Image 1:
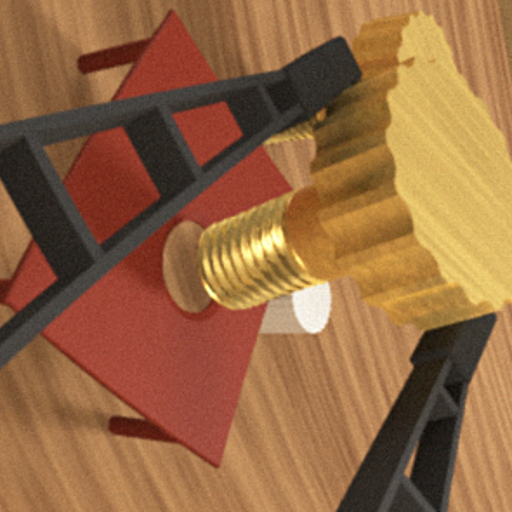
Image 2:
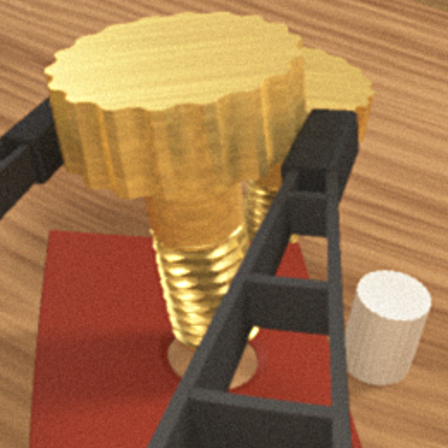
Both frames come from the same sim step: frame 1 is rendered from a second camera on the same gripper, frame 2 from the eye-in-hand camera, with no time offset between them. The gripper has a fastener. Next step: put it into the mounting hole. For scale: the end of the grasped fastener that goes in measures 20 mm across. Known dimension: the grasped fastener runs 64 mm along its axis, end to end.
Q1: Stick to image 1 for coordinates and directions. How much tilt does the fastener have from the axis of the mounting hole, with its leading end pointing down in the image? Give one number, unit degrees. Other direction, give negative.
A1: 12
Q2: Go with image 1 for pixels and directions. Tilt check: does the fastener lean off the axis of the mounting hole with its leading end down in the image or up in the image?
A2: Down
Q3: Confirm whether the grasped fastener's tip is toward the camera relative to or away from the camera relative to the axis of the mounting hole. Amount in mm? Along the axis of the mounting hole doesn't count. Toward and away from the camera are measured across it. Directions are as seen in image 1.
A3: 0.0 mm
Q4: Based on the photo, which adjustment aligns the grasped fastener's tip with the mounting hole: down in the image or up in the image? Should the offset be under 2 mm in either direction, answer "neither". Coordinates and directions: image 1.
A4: neither
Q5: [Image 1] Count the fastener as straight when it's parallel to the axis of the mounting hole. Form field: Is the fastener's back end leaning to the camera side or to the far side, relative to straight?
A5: The back end leans 7° to the camera side.
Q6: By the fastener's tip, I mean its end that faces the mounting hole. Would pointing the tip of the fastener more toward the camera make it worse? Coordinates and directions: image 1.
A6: No
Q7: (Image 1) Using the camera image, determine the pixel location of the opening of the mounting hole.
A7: x=196, y=266
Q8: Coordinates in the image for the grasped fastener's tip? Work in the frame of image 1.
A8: x=226, y=267
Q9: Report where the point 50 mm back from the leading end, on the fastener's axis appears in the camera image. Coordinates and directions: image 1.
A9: x=402, y=203
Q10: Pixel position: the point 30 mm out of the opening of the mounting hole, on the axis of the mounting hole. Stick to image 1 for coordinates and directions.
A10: x=302, y=262
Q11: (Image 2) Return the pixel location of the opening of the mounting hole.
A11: x=213, y=353
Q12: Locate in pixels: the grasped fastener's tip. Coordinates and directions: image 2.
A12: x=217, y=326
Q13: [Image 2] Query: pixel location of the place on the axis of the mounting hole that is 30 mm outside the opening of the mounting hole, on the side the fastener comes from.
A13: x=225, y=254
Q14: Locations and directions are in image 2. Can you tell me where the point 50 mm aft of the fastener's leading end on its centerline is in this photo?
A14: x=182, y=124
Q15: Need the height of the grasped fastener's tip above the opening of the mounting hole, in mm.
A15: 9.3 mm
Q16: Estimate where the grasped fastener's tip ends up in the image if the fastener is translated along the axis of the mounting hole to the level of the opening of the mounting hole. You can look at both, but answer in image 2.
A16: x=214, y=354
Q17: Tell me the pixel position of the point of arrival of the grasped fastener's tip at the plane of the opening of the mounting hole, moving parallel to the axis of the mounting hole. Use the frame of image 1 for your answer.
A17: x=196, y=268
